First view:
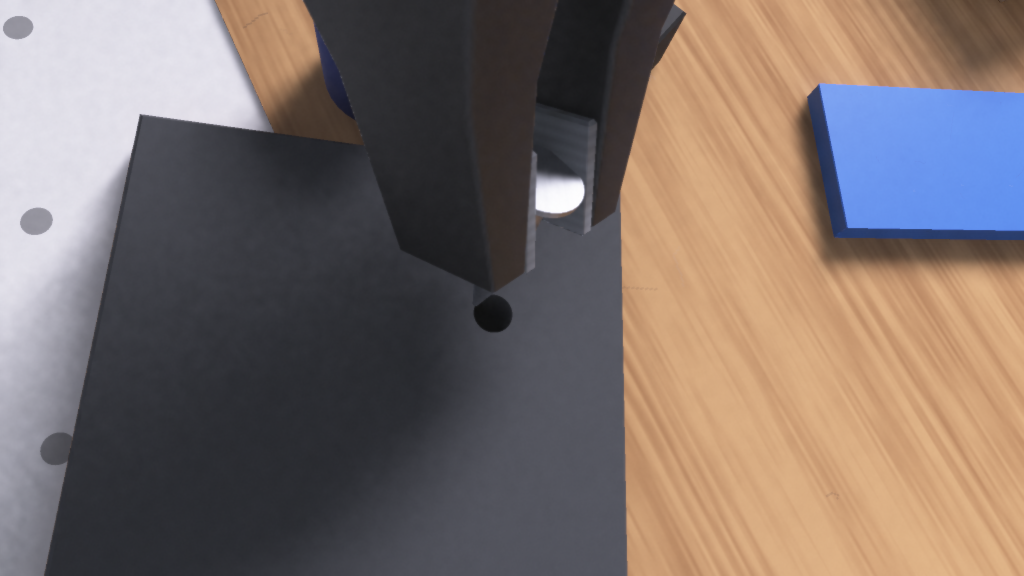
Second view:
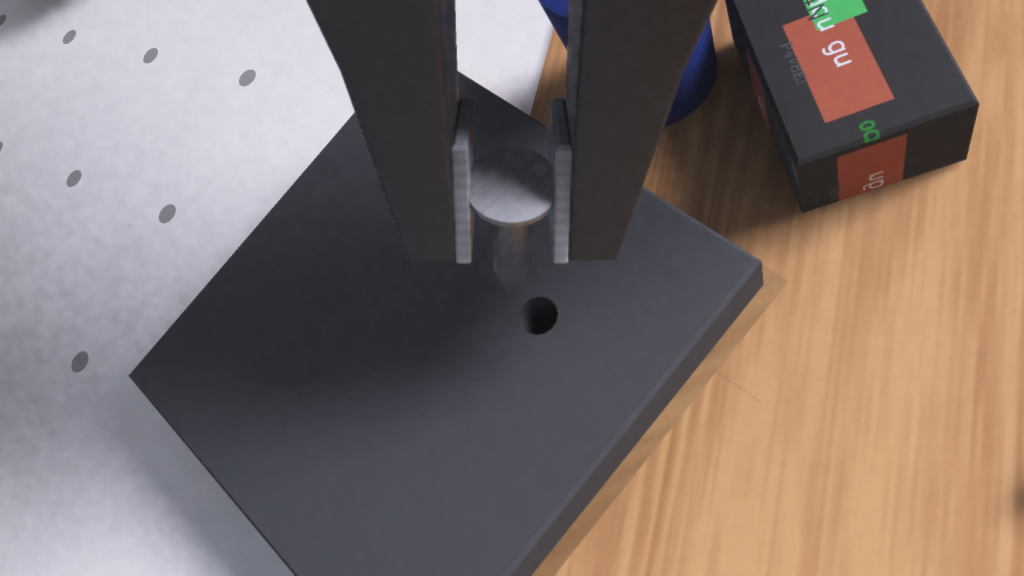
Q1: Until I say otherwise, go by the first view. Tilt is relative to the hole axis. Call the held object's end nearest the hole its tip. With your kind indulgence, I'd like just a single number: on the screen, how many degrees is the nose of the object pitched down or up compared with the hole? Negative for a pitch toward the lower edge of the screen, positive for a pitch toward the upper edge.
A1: -19°
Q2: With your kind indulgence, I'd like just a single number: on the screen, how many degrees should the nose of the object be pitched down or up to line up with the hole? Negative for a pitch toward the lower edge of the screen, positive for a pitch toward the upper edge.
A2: +19°
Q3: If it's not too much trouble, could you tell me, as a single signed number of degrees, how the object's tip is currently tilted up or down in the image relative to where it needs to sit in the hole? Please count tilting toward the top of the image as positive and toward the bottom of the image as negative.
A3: -19°
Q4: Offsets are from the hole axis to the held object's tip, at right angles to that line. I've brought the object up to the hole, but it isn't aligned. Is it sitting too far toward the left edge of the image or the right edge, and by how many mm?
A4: The left edge, 4 mm
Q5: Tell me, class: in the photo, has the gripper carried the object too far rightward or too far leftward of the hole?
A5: It has carried it too far leftward.
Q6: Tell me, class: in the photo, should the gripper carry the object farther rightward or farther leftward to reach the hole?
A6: It should carry it farther rightward.
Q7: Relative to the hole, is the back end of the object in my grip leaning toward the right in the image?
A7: Yes
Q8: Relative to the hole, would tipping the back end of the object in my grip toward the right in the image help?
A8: No
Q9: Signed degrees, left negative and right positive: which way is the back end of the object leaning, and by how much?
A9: +7°
